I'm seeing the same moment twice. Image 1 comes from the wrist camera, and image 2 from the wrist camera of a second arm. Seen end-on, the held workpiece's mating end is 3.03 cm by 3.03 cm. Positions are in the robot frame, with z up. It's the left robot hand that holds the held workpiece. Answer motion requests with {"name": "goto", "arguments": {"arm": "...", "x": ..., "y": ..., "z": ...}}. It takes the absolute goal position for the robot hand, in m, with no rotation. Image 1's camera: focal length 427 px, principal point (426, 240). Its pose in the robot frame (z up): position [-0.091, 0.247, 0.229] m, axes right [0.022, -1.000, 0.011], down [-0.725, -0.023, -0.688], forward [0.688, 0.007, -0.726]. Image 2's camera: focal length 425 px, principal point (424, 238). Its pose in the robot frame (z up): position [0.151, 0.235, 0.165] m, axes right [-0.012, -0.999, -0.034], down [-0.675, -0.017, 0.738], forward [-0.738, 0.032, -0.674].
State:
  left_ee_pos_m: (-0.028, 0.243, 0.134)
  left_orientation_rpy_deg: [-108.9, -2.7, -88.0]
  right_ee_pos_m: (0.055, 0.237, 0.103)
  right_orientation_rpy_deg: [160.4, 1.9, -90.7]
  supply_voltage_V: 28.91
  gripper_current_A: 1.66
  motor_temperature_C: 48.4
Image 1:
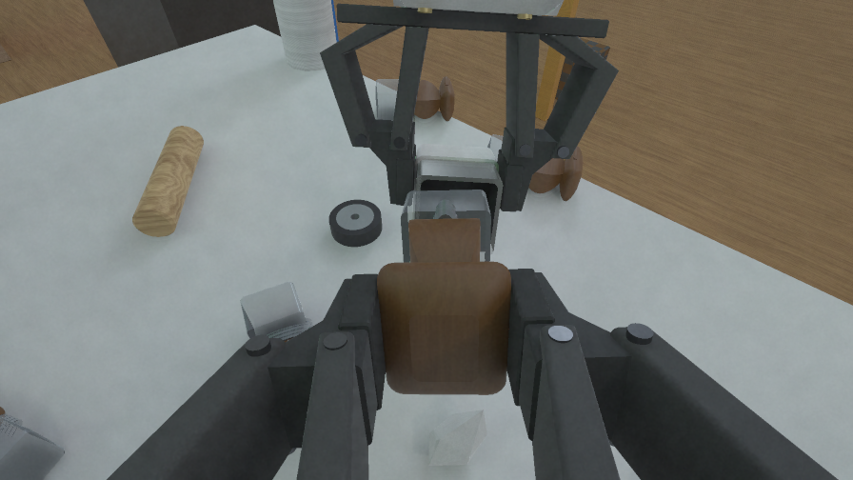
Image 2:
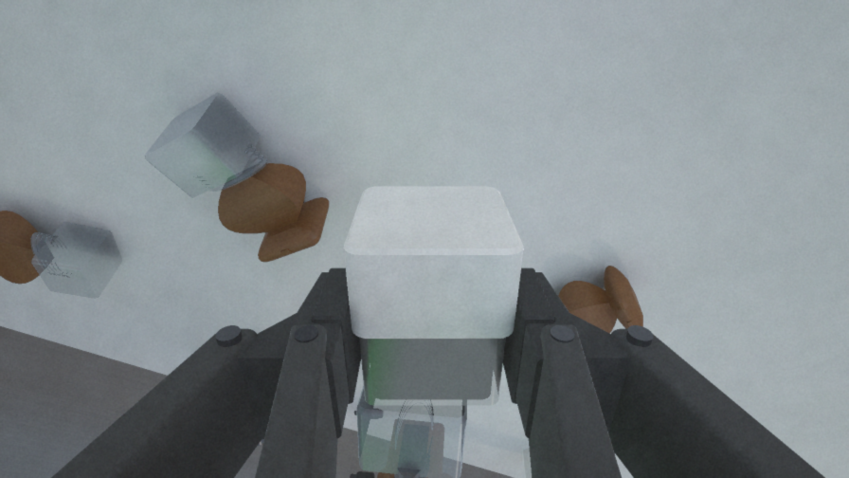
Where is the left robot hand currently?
(-0.028, 0.243, 0.134)

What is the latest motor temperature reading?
48.4 C

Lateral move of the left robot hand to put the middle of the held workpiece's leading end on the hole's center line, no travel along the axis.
{"name": "goto", "arguments": {"arm": "left", "x": -0.028, "y": 0.239, "z": 0.134}}
